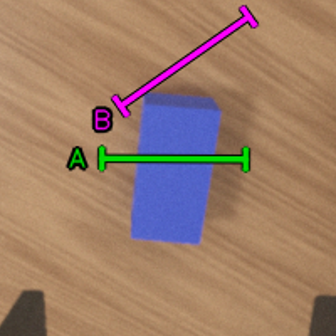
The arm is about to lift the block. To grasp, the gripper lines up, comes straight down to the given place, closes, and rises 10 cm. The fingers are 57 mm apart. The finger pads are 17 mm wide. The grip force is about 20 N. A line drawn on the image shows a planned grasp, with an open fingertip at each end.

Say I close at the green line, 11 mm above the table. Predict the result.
It's held firmly, and lifts cleanly.
